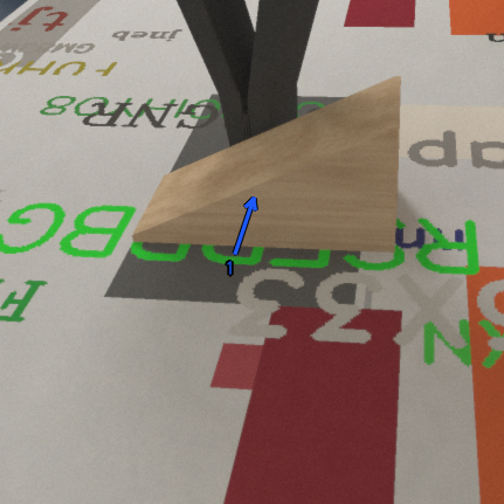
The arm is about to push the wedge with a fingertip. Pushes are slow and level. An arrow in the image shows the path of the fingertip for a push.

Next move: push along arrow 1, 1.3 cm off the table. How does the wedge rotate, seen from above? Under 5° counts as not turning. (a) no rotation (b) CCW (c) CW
c

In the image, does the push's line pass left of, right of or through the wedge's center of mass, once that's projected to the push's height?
Left of it

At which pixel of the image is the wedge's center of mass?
(305, 179)

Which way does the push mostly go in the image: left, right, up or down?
up

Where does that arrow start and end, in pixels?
From (235, 253) to (253, 198)
